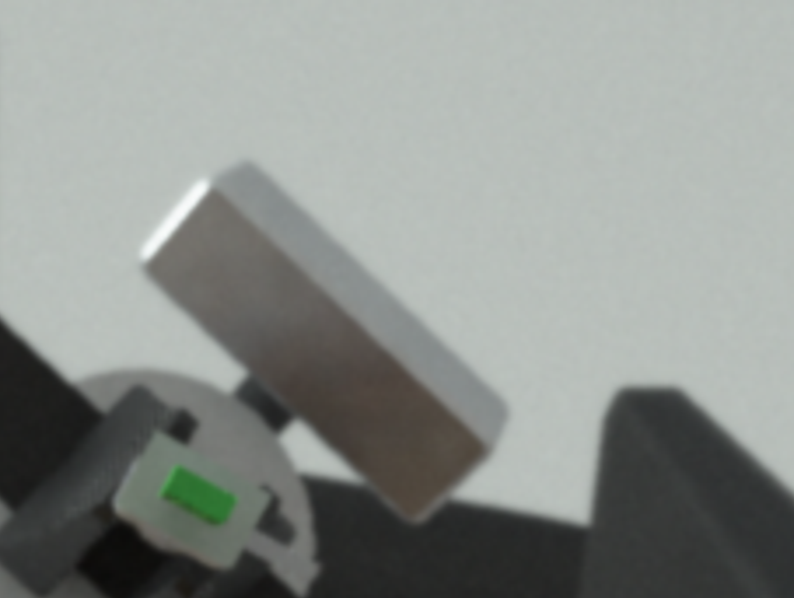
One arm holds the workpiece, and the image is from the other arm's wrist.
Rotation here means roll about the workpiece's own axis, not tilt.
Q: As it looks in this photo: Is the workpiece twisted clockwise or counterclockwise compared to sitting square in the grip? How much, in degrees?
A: Counterclockwise, 14 deg

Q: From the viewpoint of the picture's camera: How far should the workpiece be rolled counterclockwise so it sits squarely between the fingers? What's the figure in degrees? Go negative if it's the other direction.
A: -14
